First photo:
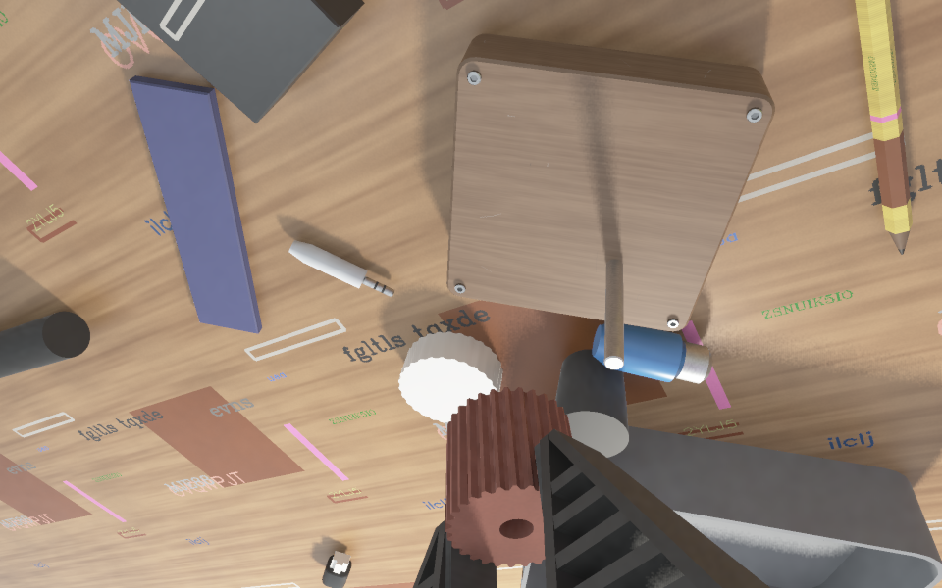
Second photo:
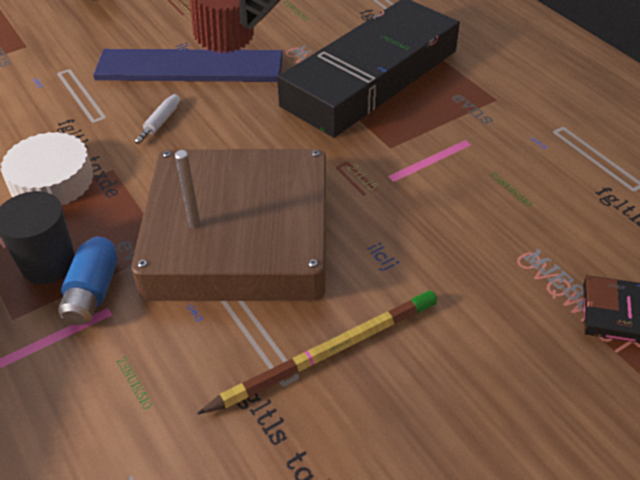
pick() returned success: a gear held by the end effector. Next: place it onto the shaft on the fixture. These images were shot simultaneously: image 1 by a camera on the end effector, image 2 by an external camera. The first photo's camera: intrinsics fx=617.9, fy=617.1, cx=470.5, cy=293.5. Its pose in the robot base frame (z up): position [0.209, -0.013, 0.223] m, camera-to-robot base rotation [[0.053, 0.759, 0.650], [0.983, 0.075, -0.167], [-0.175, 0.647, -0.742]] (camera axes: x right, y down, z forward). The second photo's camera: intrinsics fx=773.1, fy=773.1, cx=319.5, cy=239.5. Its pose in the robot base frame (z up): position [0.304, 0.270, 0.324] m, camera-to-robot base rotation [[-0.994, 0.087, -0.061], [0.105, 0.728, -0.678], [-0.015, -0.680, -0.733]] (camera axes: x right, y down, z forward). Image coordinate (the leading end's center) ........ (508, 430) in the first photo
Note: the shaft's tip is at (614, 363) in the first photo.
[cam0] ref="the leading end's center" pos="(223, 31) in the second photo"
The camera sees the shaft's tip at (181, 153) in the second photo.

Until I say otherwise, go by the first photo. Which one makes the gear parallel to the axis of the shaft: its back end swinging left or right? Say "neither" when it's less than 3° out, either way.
Left

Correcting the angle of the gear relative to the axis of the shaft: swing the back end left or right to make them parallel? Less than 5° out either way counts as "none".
Left

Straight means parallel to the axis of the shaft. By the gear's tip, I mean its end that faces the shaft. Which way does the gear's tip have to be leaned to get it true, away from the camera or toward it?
Toward

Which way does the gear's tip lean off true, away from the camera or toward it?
Away

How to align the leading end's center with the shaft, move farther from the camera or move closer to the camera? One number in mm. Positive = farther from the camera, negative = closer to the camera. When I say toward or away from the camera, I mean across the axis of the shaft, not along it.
+24.3

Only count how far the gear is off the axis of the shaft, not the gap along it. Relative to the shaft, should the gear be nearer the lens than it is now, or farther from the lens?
Farther
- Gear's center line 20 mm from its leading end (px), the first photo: (515, 512)
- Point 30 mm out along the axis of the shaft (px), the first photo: (613, 450)
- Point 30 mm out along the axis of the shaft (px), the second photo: (170, 99)
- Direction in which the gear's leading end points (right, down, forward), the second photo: [-0.07, 0.53, 0.85]
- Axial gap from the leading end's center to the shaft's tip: 45.4 mm
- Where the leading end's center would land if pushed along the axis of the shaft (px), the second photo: (233, 116)
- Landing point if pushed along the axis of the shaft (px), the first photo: (530, 293)
